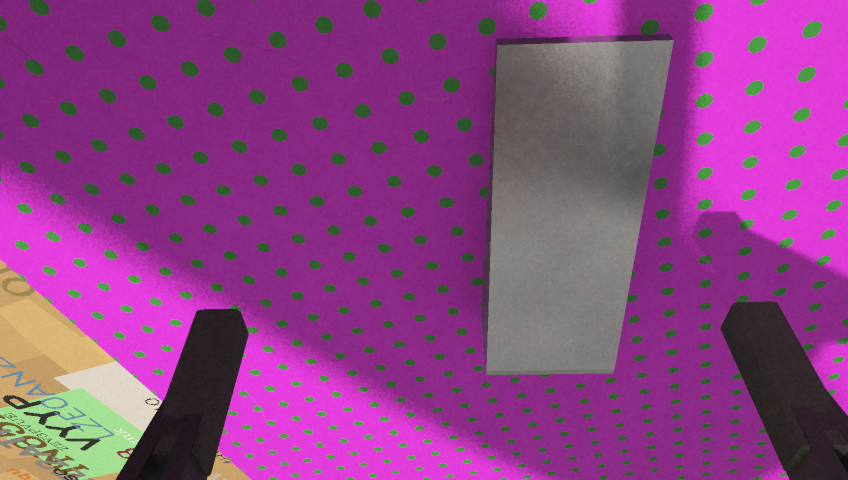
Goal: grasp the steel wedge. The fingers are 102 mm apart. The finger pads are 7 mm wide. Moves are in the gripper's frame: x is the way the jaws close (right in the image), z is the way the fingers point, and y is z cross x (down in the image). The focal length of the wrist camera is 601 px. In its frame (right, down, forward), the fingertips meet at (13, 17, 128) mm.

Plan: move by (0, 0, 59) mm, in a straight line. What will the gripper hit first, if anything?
The table

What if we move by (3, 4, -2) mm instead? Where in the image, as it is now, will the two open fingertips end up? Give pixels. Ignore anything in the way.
(259, 342) and (735, 337)

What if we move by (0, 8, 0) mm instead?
(254, 345) and (712, 340)

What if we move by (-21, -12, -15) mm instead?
(102, 345) and (658, 339)

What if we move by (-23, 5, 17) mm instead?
(170, 280) and (595, 274)
